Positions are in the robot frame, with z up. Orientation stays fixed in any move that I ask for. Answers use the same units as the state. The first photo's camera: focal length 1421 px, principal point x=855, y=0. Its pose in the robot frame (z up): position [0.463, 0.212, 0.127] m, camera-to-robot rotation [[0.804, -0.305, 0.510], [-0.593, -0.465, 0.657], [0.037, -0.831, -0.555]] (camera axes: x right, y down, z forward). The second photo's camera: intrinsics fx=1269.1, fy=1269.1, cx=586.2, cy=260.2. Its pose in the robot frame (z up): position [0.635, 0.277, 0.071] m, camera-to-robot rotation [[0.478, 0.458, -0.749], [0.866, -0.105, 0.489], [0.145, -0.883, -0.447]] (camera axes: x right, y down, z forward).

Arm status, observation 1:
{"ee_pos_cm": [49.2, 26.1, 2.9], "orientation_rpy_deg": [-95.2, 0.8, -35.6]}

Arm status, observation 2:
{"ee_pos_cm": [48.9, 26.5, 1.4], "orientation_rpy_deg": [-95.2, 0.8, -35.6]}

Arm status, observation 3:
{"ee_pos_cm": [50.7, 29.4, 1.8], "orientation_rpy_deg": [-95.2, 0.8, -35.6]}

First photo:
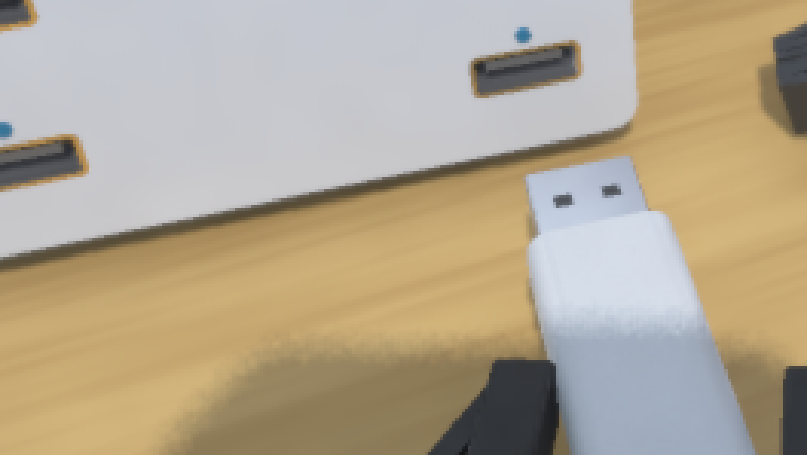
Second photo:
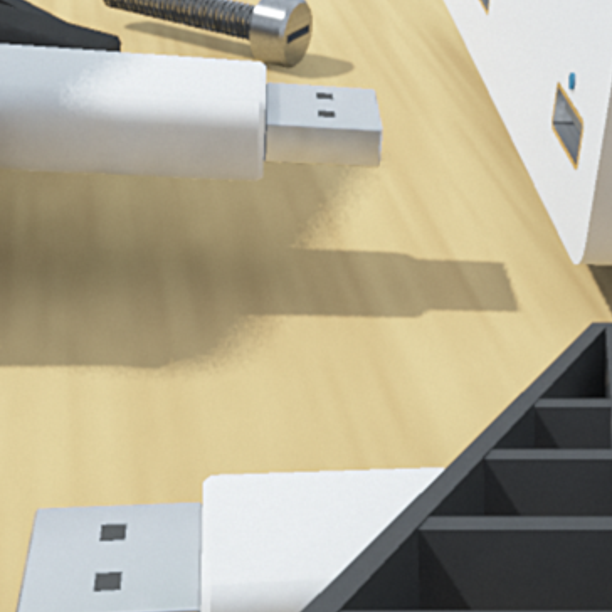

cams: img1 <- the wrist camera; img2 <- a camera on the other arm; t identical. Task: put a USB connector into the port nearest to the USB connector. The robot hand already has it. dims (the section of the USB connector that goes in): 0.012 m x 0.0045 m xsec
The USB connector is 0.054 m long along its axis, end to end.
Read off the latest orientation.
[-95.2, 0.8, -35.6]
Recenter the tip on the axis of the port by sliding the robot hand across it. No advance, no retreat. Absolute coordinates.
[50.5, 29.4, 1.9]
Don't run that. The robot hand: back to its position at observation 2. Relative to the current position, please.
[-1.8, -2.9, -0.4]
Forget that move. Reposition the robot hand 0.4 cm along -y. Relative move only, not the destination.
[0.0, -0.4, 0.0]
